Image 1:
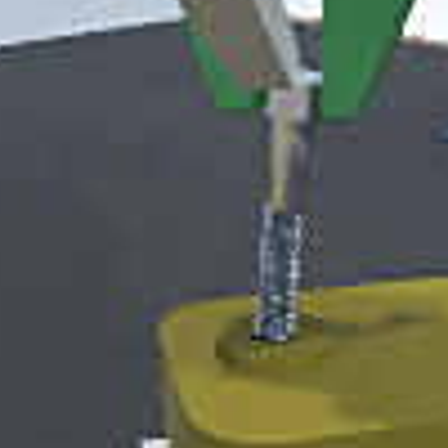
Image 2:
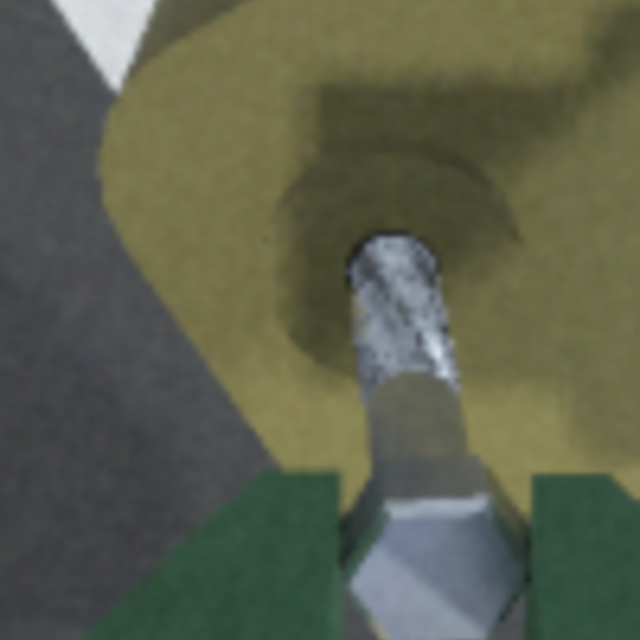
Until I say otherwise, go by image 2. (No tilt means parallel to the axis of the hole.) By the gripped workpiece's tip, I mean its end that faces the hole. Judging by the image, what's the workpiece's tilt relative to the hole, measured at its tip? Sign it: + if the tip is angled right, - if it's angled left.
-5°

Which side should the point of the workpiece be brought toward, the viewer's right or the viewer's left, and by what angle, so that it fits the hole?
The viewer's right, 5°

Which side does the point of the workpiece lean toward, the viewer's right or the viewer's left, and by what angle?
The viewer's left, 5°
